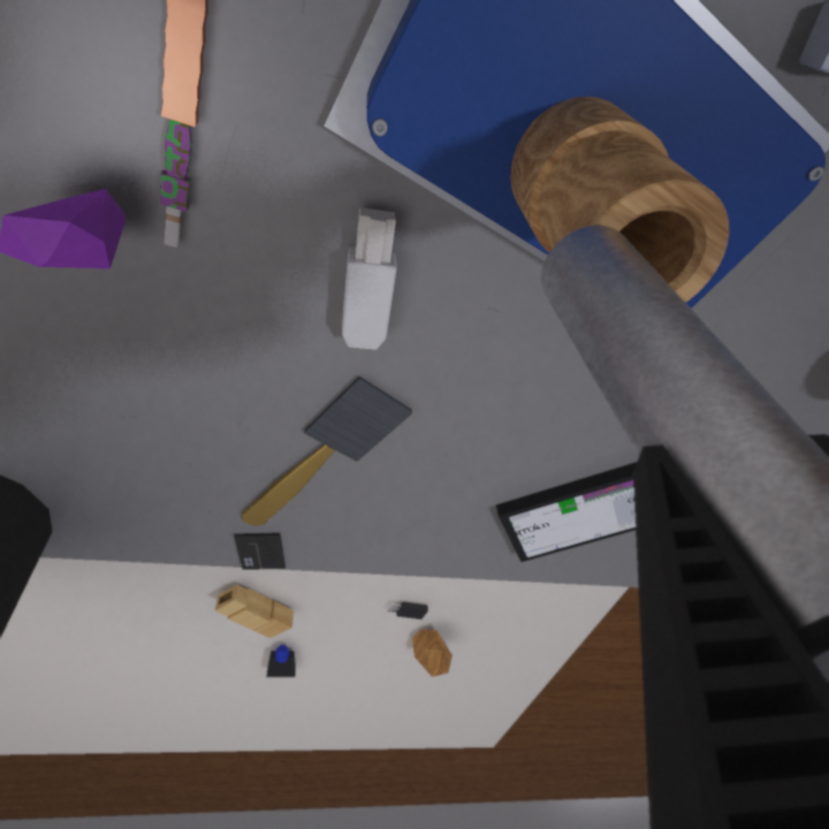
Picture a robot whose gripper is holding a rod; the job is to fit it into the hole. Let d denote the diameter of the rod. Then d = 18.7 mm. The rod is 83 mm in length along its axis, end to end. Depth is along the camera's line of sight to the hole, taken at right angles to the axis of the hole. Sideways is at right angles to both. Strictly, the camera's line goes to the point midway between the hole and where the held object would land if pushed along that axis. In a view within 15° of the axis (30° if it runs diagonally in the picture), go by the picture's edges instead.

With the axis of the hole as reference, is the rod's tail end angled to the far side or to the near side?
Far side

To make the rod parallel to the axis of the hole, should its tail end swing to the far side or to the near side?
Near side

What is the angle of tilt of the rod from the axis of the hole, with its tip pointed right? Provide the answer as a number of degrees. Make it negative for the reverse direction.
-2

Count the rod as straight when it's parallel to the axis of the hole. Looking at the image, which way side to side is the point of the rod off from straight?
Left

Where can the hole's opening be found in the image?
[651, 258]

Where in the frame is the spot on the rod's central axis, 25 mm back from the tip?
[631, 331]

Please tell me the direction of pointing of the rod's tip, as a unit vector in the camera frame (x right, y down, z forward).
[-0.12, -0.67, 0.73]

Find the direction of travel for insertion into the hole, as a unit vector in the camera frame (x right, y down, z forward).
[-0.08, -0.67, 0.74]

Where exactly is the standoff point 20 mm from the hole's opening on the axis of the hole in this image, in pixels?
[694, 308]

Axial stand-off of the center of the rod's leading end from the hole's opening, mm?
1 mm

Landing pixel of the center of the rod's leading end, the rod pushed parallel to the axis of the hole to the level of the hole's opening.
[581, 263]
